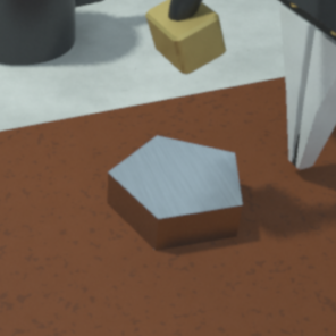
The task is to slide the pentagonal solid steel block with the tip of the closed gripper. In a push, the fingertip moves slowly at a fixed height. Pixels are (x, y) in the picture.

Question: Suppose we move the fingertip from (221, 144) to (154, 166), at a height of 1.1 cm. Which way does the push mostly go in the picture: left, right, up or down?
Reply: left

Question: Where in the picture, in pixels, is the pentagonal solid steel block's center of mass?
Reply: (178, 191)

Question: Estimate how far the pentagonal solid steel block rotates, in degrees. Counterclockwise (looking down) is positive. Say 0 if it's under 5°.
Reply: 31
